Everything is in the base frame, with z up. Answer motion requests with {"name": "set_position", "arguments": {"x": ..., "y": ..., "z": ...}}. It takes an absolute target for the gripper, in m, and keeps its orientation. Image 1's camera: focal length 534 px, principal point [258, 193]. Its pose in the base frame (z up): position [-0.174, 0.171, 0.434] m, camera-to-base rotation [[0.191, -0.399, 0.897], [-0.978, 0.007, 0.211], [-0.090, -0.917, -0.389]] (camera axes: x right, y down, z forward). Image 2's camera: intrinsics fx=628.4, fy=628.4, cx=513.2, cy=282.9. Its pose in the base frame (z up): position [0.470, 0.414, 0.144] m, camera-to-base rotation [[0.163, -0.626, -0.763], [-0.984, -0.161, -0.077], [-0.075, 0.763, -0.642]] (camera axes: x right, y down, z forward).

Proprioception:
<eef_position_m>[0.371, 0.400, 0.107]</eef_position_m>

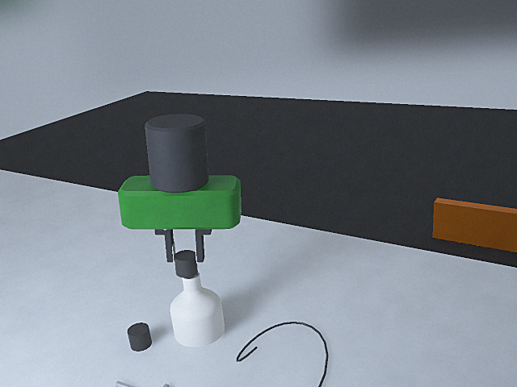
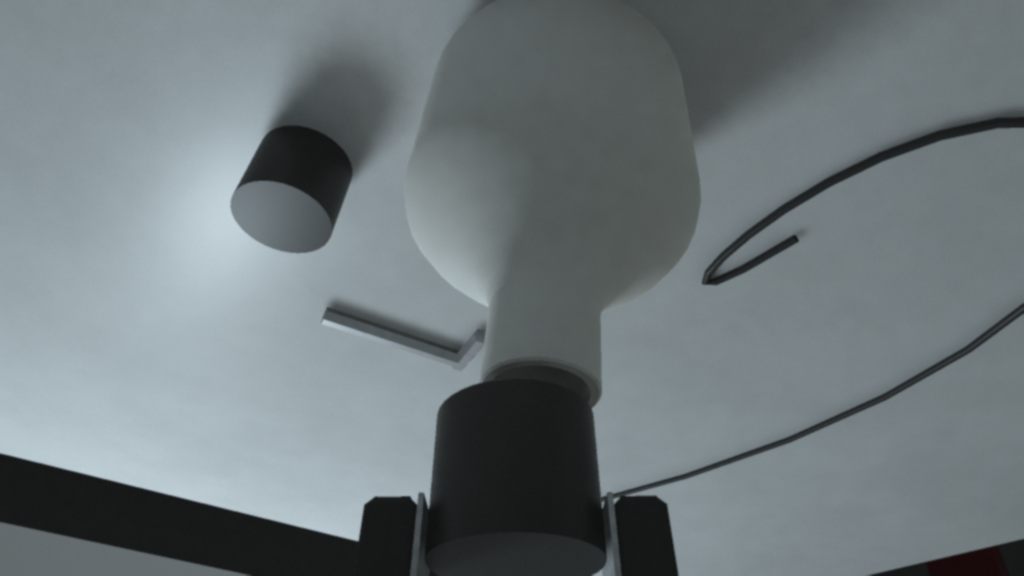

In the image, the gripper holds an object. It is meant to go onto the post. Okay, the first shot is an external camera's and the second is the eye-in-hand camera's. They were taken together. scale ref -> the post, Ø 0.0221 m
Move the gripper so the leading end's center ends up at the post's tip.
{"name": "set_position", "arguments": {"x": 0.373, "y": 0.396, "z": 0.102}}
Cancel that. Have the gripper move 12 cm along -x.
{"name": "set_position", "arguments": {"x": 0.251, "y": 0.400, "z": 0.107}}
